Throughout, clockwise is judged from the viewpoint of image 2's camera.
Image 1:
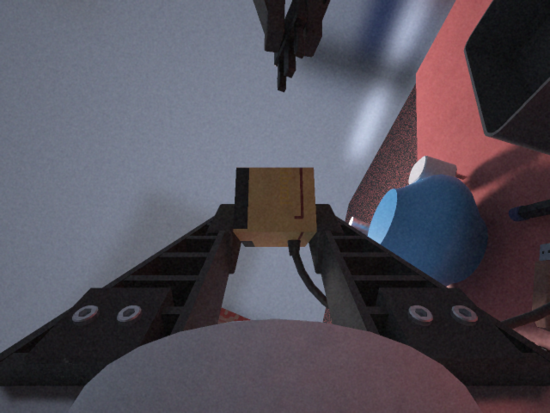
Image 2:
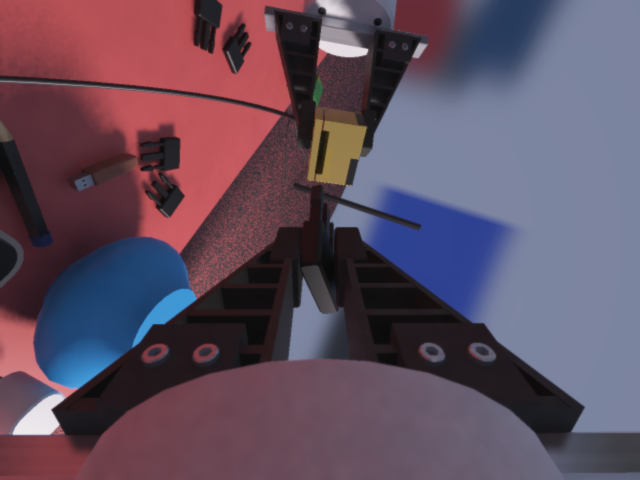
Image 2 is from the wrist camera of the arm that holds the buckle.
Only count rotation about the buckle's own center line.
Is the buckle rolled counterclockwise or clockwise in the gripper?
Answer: counterclockwise

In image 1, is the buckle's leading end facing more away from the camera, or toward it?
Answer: toward

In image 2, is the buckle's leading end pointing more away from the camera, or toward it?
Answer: away
